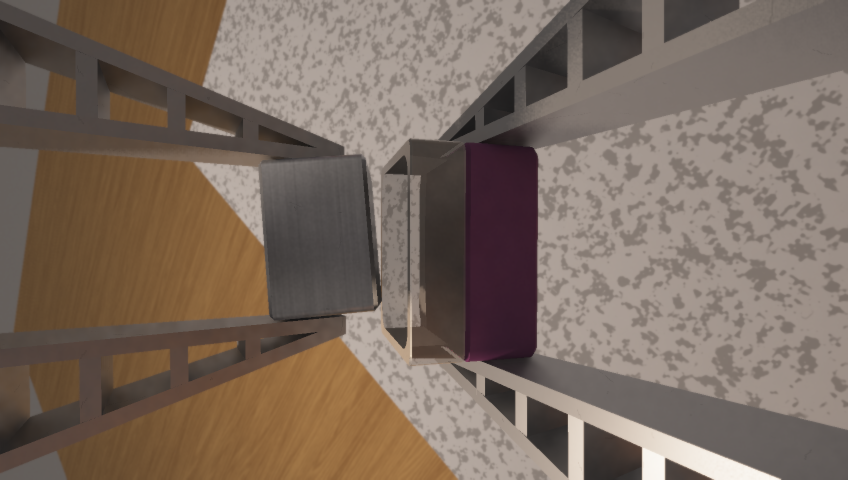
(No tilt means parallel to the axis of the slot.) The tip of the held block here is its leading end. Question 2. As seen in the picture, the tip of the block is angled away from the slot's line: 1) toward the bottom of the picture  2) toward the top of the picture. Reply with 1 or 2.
2

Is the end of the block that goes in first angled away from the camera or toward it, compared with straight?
toward

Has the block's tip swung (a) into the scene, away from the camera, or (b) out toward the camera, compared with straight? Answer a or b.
b

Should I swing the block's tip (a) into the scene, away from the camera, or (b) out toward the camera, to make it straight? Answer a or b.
a

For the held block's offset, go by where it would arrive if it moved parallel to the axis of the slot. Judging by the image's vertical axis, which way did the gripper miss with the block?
Up

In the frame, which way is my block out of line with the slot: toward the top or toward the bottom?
top

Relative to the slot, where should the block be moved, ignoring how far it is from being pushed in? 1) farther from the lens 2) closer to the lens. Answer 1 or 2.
2

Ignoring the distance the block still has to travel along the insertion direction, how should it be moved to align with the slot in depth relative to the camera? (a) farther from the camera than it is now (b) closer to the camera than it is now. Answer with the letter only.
b

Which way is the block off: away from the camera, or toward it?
away
